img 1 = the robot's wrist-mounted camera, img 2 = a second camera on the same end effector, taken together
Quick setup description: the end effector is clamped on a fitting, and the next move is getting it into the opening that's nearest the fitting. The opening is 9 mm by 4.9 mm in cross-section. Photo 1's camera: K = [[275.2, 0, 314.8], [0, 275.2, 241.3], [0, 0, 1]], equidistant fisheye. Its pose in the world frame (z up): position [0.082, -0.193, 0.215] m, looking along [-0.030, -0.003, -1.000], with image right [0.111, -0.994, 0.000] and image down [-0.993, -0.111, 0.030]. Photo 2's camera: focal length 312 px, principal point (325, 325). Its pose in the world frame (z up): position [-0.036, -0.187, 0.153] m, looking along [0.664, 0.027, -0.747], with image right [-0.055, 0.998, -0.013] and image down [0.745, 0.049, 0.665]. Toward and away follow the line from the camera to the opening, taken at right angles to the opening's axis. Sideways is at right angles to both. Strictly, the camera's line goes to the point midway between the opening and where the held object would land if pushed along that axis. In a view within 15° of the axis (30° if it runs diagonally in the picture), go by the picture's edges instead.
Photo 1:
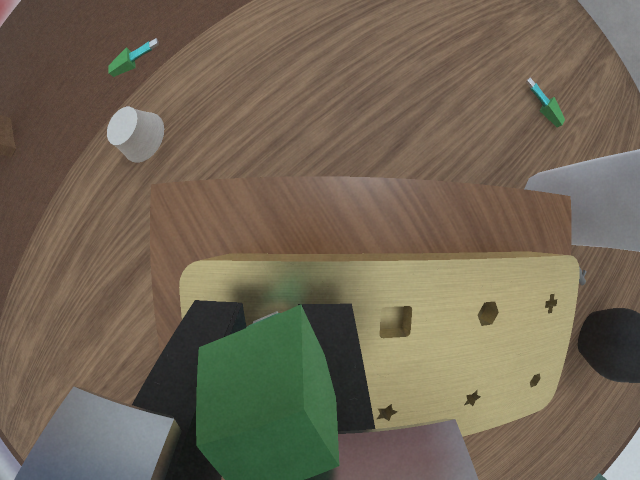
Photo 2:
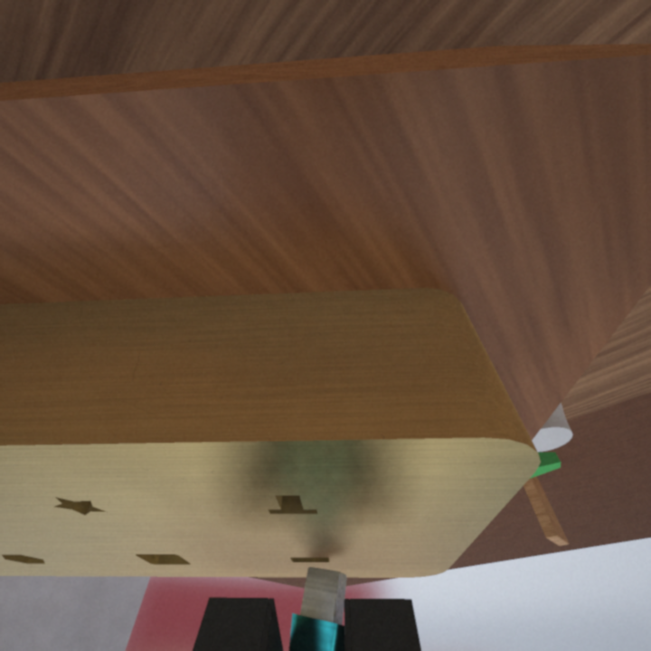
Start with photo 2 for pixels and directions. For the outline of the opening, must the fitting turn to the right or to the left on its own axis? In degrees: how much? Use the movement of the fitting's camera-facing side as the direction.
23.3 degrees right
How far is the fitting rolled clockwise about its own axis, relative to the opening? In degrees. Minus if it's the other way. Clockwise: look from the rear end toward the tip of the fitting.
-23.3
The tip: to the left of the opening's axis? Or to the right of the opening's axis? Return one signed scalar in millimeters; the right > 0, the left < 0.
4.0
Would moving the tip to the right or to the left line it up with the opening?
Left
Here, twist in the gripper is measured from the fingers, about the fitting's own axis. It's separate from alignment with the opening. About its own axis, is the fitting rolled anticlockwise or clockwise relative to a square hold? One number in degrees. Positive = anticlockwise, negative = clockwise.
23.6
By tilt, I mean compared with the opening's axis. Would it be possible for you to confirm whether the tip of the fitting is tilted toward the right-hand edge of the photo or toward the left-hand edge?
It is tilted toward the right-hand edge.
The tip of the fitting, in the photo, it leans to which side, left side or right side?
right
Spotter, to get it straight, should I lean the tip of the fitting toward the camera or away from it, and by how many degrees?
Away from the camera, 4.9°
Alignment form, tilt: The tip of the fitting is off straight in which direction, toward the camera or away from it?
The tip is off straight by 4.9° toward the camera.
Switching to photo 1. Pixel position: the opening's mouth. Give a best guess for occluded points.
(281, 324)
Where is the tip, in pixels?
(267, 322)
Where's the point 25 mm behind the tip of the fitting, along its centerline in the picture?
(267, 351)
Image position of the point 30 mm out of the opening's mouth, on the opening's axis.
(265, 371)
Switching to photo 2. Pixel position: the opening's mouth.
(310, 559)
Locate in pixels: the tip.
(327, 570)
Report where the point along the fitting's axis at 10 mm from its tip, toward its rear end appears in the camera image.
(319, 630)
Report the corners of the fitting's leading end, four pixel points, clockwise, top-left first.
(308, 566), (339, 571), (346, 575), (316, 570)
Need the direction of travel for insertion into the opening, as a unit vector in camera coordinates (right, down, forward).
[0.01, -0.66, 0.75]
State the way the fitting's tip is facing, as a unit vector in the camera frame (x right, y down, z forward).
[0.17, -0.71, 0.68]
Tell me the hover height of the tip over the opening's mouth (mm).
1.8
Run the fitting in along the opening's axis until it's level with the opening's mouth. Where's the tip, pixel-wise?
(327, 561)
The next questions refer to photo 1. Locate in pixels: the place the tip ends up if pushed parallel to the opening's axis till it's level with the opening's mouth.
(268, 320)
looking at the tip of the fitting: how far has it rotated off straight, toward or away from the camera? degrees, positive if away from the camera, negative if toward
+7.6°
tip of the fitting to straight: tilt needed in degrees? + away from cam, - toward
-7.6°
